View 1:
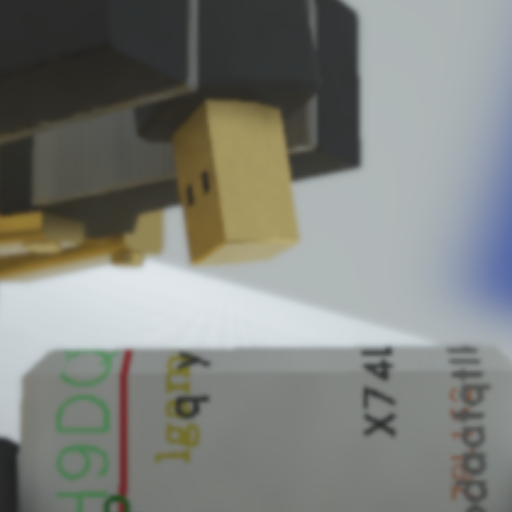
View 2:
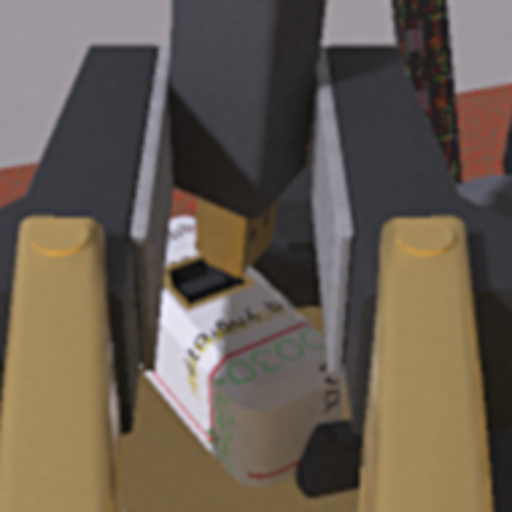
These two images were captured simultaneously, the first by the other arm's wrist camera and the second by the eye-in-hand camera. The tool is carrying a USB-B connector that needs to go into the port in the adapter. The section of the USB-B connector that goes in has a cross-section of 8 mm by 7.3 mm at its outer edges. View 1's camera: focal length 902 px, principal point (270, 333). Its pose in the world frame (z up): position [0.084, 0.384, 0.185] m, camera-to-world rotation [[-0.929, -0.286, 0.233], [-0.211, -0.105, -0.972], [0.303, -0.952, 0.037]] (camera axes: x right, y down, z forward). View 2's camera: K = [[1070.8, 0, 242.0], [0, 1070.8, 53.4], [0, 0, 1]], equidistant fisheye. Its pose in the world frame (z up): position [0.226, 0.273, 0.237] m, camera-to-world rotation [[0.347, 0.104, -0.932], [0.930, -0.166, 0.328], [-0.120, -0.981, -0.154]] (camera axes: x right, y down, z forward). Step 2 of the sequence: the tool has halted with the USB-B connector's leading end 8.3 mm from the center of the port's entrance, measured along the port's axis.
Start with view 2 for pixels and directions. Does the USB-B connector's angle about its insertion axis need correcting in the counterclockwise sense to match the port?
No.
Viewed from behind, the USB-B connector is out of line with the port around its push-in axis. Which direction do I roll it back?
Clockwise
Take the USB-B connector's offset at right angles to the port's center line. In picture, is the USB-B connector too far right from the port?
Yes
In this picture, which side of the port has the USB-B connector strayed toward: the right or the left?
It has strayed toward the right.
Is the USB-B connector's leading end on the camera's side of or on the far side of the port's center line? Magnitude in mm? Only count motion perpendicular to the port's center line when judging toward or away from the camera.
camera's side, 4.7 mm
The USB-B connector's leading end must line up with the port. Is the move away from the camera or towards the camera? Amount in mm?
away, 4.7 mm
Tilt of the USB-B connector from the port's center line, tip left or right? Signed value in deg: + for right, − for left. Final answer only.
-3.7
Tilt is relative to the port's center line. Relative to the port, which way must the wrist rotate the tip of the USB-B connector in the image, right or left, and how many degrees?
Right, 3.7 degrees
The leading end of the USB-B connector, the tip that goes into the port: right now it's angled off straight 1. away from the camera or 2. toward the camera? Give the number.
1
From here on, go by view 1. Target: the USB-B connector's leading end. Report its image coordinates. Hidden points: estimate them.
(247, 254)
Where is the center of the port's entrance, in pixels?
(319, 352)
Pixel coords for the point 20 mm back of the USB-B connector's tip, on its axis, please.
(213, 29)
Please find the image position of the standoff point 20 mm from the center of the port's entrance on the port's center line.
(315, 121)
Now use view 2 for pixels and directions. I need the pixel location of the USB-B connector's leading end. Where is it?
(231, 248)
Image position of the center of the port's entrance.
(202, 278)
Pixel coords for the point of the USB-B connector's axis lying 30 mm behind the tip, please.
(247, 46)
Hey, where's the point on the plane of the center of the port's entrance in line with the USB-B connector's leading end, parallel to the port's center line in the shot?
(231, 300)
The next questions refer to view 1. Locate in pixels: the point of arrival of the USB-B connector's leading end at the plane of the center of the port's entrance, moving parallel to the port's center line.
(247, 352)
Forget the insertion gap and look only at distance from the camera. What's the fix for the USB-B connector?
Move it away from the camera.
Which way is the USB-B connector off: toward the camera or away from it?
Toward the camera, 0.7 mm.
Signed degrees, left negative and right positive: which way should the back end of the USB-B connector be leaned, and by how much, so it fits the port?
+8.1°
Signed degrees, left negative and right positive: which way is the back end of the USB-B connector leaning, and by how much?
-8.1°
